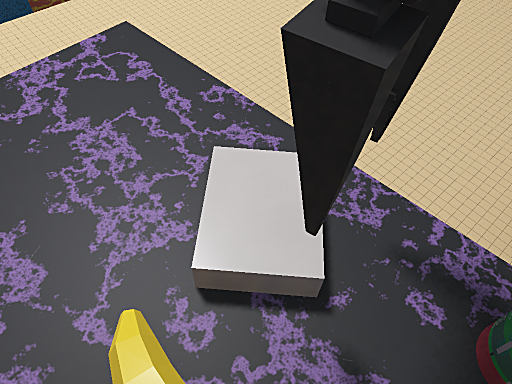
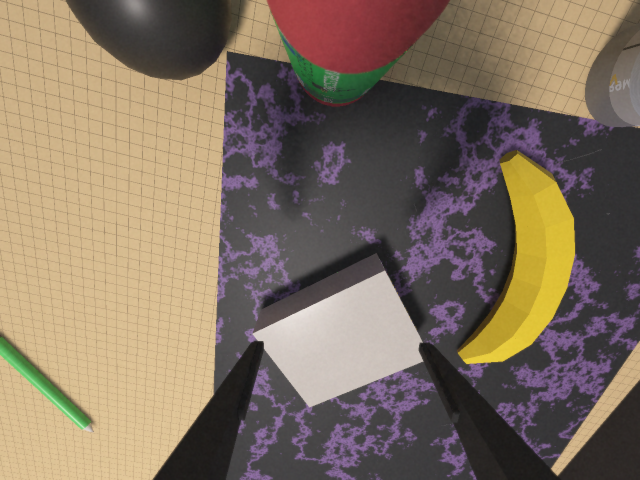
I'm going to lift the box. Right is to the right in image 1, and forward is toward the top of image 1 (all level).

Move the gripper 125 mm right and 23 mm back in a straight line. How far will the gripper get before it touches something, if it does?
About 113 mm
